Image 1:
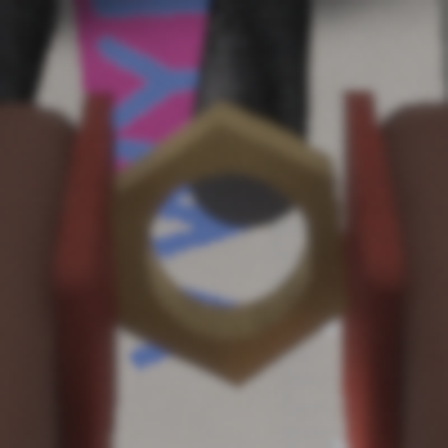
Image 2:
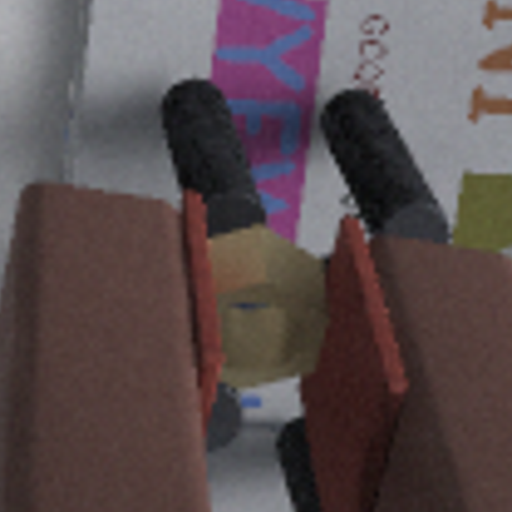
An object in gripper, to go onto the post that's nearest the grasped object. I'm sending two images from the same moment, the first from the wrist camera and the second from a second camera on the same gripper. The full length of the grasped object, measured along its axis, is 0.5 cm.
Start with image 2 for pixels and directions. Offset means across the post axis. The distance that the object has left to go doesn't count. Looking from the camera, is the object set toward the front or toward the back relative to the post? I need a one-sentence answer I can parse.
It is set toward the back.
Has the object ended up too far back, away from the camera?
Yes
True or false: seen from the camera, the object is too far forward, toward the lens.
False
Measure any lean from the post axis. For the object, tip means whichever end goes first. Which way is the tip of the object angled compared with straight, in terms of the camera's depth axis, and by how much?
Toward the camera, 15°
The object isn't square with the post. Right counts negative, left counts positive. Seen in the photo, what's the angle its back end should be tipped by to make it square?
-11°
